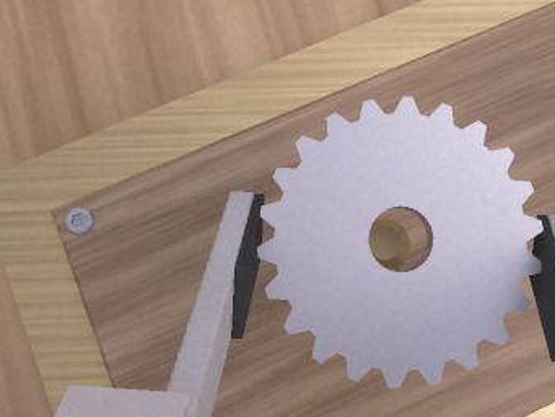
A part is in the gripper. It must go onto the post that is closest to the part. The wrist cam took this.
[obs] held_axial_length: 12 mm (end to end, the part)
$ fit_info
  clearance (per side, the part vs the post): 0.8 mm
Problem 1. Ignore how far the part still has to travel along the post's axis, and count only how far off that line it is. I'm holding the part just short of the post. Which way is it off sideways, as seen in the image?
Right.
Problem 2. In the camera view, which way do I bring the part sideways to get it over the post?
To the left
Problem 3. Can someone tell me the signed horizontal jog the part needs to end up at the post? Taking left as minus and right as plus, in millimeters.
-1.8 mm
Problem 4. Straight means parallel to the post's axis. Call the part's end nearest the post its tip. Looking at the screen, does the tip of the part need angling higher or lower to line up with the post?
Lower
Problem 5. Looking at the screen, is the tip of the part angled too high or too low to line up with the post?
Too high
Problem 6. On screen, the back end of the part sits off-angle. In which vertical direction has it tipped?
Down
